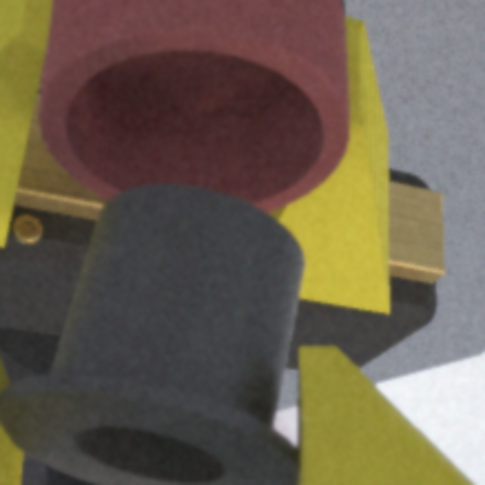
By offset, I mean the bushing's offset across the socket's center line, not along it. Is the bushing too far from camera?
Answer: Yes

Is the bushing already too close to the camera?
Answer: No

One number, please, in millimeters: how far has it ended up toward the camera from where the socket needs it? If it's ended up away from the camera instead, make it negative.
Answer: -7 mm

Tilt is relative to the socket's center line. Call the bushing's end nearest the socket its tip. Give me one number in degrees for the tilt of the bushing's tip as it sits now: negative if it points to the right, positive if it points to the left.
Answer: -11°

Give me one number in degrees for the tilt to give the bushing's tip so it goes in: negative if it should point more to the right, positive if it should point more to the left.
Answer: +11°

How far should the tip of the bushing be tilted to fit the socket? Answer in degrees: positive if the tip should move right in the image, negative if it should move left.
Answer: -11°

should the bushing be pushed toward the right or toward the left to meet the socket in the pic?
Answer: toward the left

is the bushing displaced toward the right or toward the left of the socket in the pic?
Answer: toward the right

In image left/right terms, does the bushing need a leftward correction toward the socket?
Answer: Yes
